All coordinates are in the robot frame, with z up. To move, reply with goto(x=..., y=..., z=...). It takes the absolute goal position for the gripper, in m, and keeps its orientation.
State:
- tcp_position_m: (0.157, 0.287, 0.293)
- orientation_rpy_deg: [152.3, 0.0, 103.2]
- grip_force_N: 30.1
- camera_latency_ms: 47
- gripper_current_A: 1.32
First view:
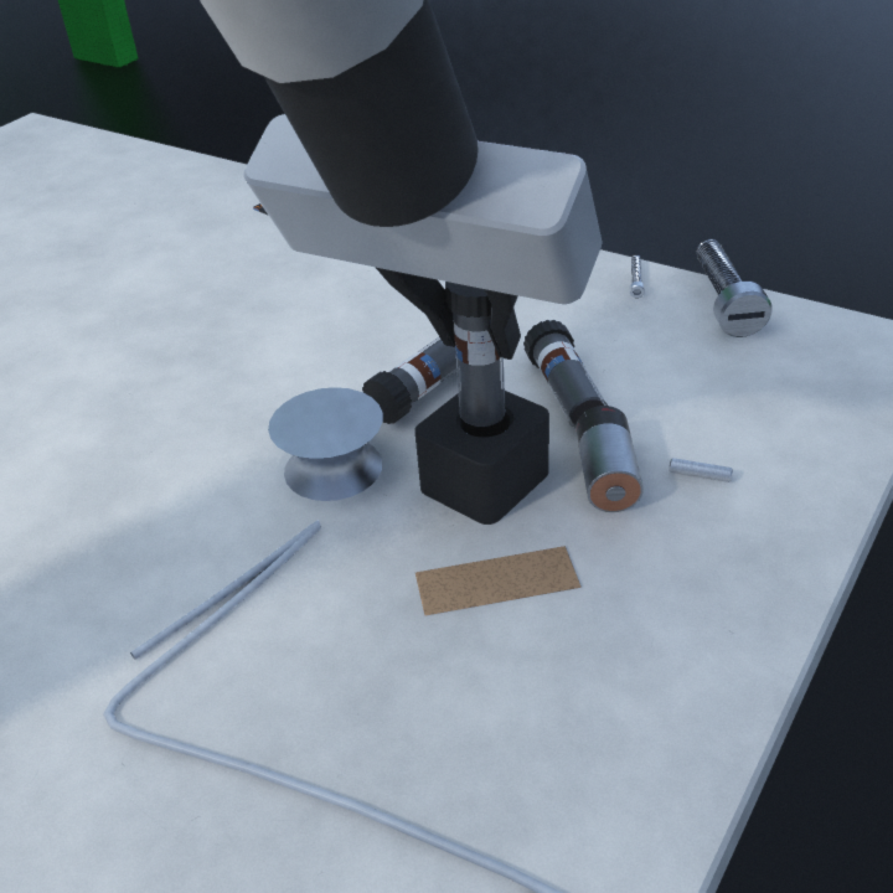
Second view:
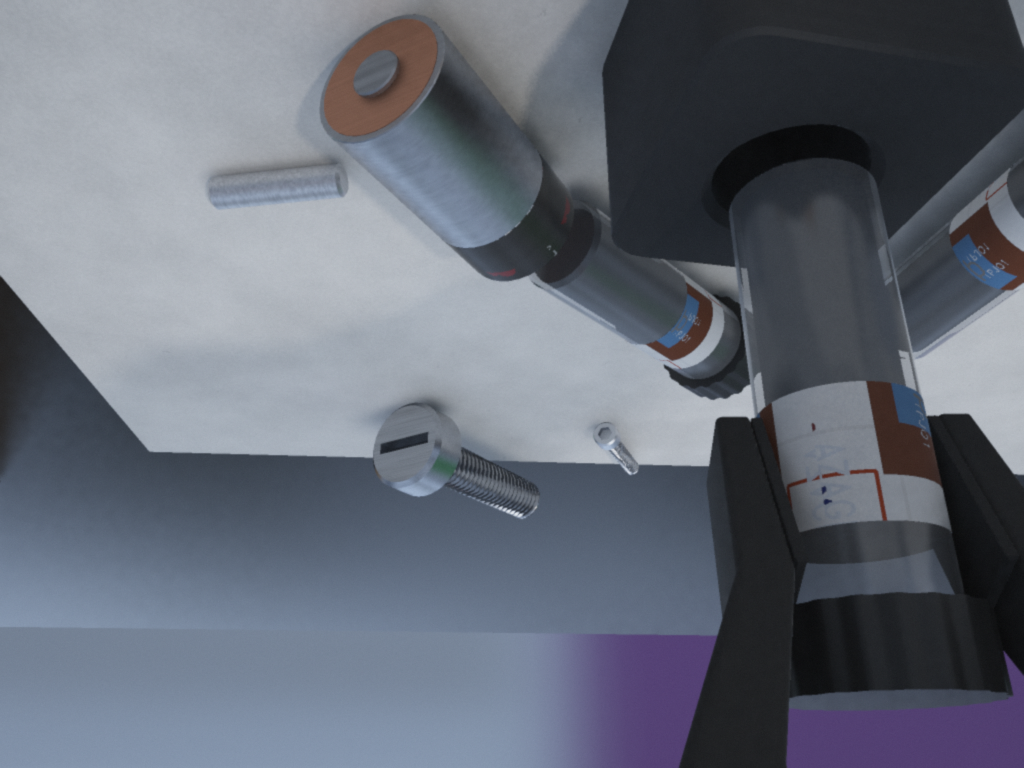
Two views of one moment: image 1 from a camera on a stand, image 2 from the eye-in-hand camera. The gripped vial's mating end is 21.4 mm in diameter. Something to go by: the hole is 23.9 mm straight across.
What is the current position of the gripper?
(0.157, 0.287, 0.293)
